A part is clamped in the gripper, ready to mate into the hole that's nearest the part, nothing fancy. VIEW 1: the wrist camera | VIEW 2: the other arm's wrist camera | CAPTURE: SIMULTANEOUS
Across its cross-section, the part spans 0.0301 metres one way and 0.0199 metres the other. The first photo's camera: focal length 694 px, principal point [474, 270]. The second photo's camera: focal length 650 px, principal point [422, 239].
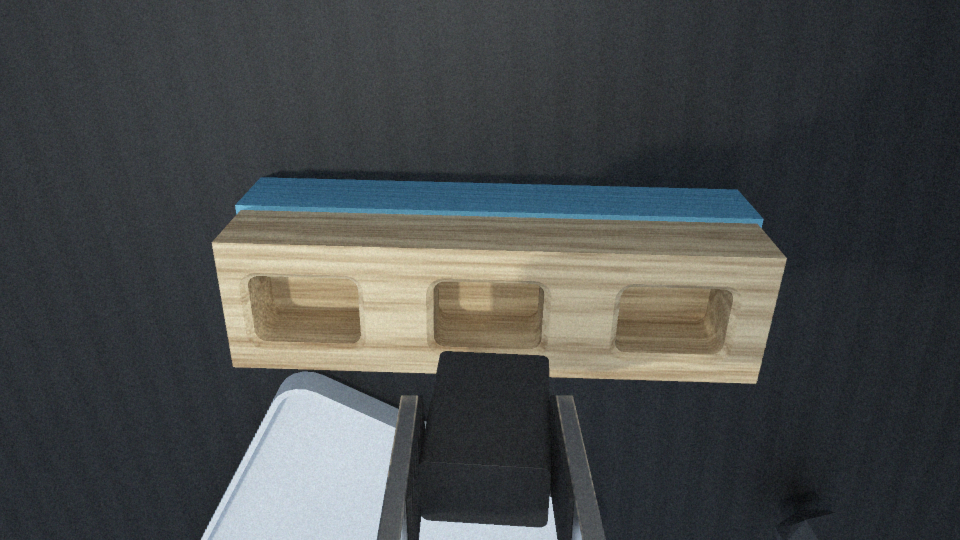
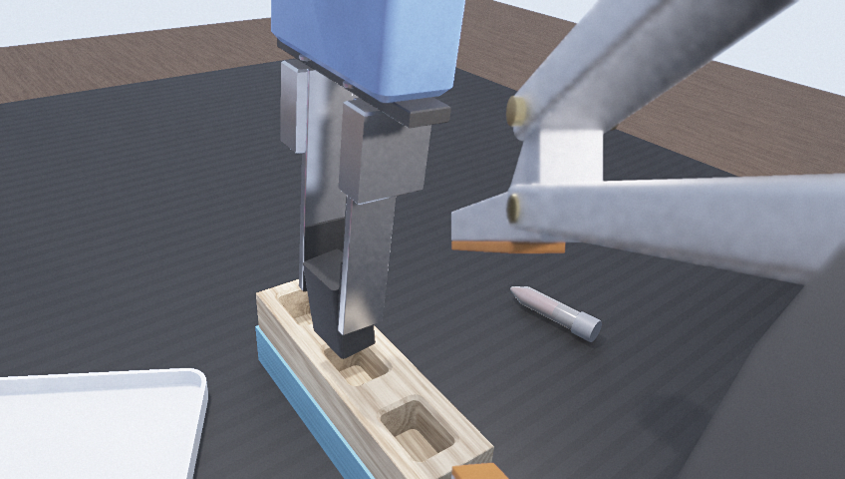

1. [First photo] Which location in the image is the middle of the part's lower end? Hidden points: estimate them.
[493, 381]
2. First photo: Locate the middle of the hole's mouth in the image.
[487, 319]
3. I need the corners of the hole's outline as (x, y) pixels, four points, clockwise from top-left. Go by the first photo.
[432, 284], [545, 287], [540, 353], [433, 349]
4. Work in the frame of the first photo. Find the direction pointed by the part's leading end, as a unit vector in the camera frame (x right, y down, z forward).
[0.08, -0.52, 0.85]
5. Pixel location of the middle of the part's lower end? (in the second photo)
[344, 335]
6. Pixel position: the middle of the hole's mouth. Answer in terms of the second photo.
[355, 358]
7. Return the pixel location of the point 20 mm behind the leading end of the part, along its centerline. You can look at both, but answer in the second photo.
[339, 303]
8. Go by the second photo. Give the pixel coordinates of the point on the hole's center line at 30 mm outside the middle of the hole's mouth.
[355, 312]
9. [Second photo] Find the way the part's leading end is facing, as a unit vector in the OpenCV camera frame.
[0.04, 0.85, 0.52]
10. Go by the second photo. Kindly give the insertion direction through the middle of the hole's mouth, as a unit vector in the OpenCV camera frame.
[-0.06, 0.85, 0.52]
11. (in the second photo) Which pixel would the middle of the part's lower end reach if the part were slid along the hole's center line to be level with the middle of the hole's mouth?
[344, 366]
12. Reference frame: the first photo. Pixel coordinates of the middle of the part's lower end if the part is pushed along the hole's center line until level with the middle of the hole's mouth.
[494, 342]
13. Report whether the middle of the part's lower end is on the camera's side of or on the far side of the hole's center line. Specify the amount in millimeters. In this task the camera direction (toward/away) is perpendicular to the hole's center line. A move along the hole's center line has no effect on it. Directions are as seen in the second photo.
6 mm to the camera's side
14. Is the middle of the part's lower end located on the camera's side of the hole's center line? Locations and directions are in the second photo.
yes
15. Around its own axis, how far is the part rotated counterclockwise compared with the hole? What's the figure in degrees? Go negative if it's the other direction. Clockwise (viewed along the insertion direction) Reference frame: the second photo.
1
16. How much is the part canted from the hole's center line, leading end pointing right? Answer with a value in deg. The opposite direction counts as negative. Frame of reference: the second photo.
5
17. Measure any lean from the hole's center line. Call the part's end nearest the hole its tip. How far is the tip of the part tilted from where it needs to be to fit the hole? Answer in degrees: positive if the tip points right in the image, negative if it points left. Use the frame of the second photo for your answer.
+5°
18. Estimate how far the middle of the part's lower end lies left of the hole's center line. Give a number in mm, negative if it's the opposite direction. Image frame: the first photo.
-2
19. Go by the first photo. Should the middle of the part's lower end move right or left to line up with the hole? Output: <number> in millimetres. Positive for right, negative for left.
-2
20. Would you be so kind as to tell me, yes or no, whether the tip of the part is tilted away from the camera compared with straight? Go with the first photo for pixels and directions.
No
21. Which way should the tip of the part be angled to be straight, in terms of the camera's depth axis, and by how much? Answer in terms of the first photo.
Away from the camera, 5°
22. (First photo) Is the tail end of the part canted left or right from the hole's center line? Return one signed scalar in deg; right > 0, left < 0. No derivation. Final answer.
-3
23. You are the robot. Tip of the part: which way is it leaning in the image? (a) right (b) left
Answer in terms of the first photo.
a
